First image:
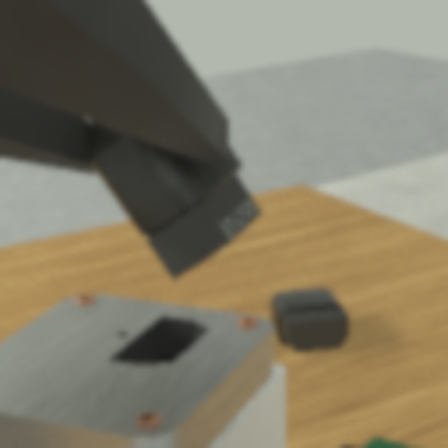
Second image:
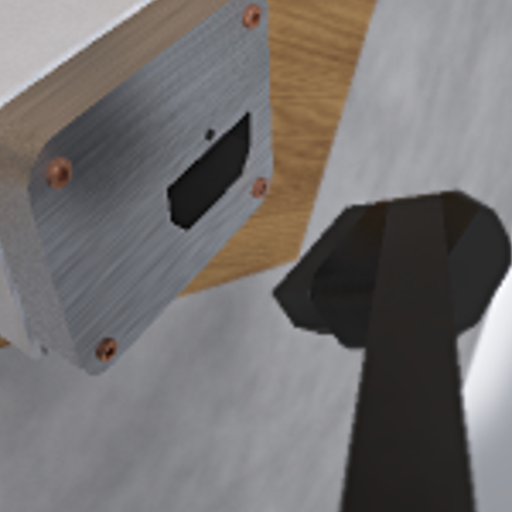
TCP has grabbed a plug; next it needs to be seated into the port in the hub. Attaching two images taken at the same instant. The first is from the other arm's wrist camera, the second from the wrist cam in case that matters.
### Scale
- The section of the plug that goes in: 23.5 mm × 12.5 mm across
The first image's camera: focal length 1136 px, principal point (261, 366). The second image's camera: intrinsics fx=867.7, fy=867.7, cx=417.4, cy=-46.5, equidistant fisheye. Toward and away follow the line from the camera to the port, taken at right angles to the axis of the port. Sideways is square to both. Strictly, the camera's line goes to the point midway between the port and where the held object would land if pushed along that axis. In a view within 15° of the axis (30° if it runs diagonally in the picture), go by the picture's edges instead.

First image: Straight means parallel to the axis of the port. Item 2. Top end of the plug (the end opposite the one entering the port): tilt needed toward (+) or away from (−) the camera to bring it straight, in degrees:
14°
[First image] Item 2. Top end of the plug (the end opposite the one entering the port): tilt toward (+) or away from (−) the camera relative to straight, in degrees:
-14°
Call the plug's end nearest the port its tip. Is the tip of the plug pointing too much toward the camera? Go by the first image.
Yes
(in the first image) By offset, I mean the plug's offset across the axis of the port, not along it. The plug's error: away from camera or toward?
Toward the camera.
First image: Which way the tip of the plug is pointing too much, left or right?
It points too much to the right.
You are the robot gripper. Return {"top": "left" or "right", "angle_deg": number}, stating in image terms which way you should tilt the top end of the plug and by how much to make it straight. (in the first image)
{"top": "right", "angle_deg": 32}
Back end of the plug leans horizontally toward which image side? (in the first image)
Left
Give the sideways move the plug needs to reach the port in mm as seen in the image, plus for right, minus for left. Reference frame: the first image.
-12.3 mm
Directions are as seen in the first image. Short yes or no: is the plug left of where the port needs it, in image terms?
No
